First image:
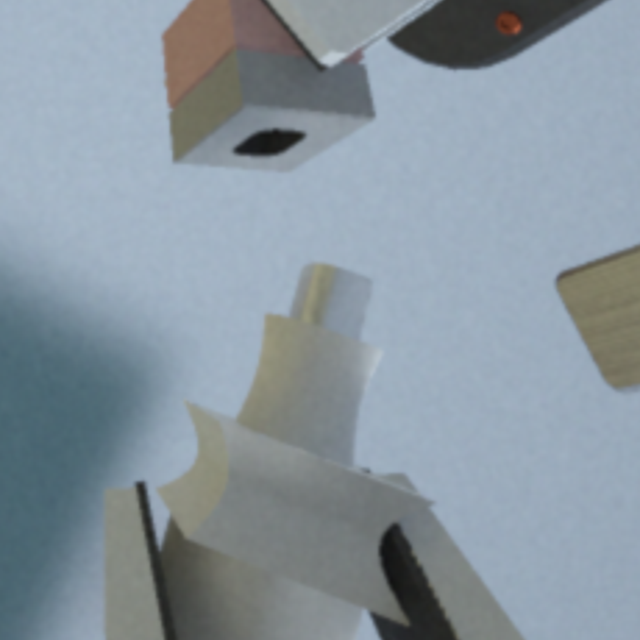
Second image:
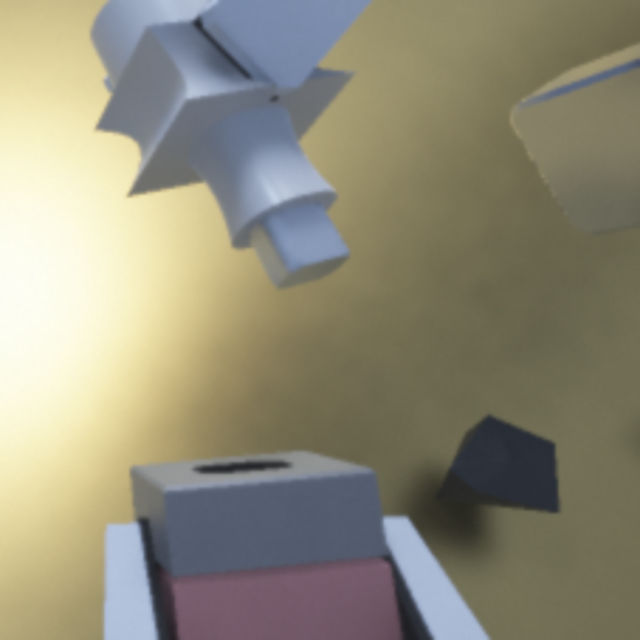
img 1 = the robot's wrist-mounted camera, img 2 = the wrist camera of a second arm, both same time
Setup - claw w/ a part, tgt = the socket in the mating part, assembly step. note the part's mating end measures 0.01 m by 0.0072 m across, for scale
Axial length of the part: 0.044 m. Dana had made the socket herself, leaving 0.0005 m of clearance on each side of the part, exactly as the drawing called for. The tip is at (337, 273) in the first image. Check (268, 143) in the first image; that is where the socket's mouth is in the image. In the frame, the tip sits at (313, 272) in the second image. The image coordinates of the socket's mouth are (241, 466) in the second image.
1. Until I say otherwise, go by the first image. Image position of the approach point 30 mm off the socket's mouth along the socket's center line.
(298, 354)
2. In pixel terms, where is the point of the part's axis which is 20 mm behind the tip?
(294, 434)
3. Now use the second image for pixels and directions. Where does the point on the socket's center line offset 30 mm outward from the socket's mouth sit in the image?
(210, 214)
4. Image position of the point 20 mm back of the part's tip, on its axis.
(240, 143)
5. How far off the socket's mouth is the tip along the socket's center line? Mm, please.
21.9 mm
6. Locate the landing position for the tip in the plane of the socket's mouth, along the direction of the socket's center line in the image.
(341, 457)
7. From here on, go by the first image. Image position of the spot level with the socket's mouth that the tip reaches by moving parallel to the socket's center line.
(310, 111)
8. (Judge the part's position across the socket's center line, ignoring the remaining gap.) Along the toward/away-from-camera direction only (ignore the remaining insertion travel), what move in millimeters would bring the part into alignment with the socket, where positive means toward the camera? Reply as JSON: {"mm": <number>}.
{"mm": -10.7}
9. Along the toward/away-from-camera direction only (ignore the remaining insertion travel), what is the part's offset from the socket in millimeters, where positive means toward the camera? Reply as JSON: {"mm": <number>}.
{"mm": 10.7}
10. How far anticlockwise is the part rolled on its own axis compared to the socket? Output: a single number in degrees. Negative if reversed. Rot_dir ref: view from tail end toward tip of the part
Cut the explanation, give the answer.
14.5
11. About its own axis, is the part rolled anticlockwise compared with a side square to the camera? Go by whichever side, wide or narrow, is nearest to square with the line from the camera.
no
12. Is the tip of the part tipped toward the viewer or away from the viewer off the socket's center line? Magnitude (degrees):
toward, 3.3 degrees
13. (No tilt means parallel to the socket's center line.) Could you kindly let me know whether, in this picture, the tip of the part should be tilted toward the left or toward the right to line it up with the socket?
The tip should be tilted toward the left.
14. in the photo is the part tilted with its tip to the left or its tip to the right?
right
